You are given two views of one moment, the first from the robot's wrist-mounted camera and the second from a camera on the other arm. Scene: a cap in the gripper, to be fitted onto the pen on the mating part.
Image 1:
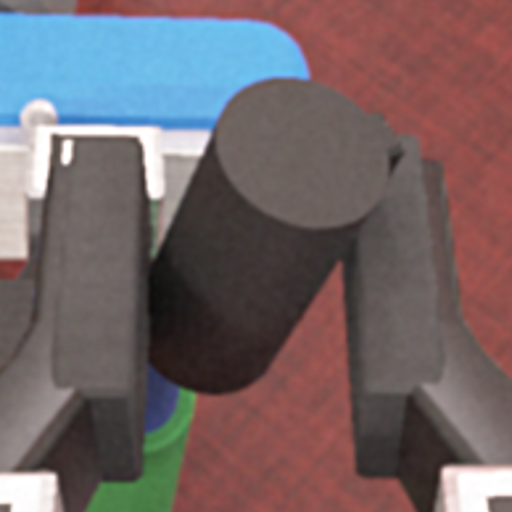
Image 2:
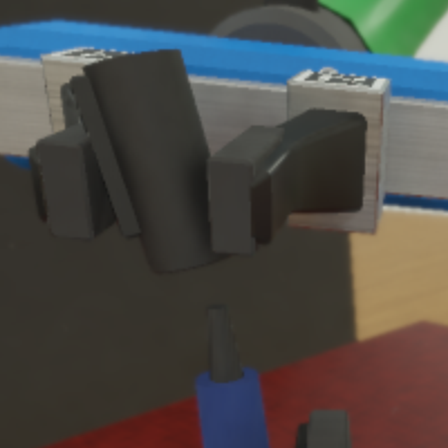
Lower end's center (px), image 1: (205, 327)
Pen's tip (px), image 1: (148, 271)
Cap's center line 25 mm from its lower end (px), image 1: (286, 180)
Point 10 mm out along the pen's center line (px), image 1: (155, 218)
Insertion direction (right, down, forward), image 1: [-0.12, 0.56, 0.82]
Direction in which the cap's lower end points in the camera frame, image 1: [-0.28, 0.55, 0.79]
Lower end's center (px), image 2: (195, 261)
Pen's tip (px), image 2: (217, 306)
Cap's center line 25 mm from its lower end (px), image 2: (142, 91)
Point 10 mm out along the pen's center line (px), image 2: (207, 238)
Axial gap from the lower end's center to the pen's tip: 5.2 mm
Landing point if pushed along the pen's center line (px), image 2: (200, 294)
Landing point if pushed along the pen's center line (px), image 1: (200, 352)
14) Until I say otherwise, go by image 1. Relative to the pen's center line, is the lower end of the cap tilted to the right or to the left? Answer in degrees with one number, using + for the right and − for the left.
-9
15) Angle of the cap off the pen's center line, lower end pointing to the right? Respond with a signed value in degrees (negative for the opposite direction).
-9
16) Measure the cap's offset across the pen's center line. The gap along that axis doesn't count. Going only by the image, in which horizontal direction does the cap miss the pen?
Rightward
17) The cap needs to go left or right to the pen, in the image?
Left
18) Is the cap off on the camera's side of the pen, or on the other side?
the camera's side
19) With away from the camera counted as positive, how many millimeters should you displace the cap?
7.7 mm
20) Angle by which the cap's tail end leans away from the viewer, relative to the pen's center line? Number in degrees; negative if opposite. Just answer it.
2
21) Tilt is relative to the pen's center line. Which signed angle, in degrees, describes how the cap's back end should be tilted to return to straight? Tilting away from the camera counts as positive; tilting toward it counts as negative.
-2°
